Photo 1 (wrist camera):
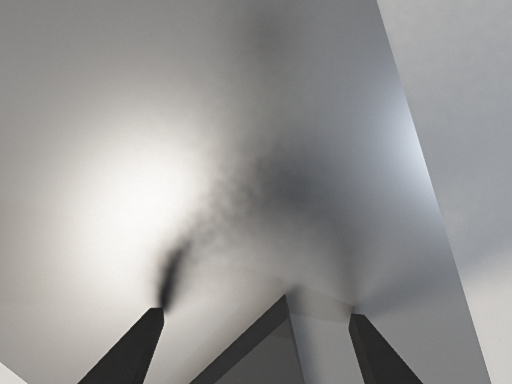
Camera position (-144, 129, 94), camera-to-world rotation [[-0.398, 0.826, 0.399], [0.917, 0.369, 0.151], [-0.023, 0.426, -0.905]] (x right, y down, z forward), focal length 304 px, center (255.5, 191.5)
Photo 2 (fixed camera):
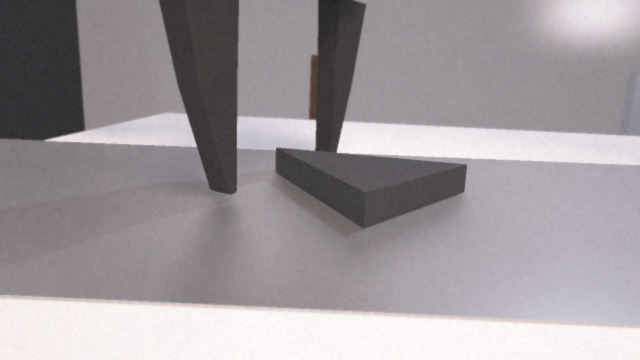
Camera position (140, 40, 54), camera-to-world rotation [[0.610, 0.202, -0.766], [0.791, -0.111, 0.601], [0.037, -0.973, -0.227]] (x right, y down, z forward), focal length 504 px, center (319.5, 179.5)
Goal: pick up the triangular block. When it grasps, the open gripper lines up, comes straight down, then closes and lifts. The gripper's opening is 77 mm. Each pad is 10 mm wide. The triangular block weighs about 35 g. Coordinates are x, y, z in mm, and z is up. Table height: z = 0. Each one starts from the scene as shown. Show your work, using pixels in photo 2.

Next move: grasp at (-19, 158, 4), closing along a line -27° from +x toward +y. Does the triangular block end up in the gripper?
Open fingertips: (294, 169) and (326, 218)
Their height above the table: 4 mm
Way in: a finger hits the triangular block at (286, 151).
Answer: No.

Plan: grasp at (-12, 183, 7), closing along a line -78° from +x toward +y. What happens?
Open fingertips: (303, 193) and (411, 165)
Their height above the table: 7 mm
Way in: clear.
The fingers overlap it by 5 mm from their tips.
Width at the pads: 53 mm
Once gripped, the pads press on it about 25° from head-on.
Weight: about 35 g
Center of mass: (365, 179), 0 mm horizontally from the middle of where it's gripped
The pads can hold that.
Answer: It's held firmly, and lifts cleanly.

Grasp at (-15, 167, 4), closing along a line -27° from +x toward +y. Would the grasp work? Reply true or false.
Open fingertips: (314, 167) and (353, 215)
Their height above the table: 4 mm
Way in: a finger hits the triangular block at (367, 193).
Answer: false

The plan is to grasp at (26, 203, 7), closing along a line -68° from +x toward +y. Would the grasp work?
Open fingertips: (439, 215) and (490, 174)
Their height above the table: 7 mm
Way in: clear.
Between the pads: nothing. They close 3 mm to the side of it.
Answer: No

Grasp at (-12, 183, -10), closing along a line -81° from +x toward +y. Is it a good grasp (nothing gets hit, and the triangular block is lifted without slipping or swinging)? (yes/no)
Open fingertips: (298, 236) and (413, 201)
Their height above the table: -10 mm
Way in: a finger hits the table at (407, 180).
Answer: no
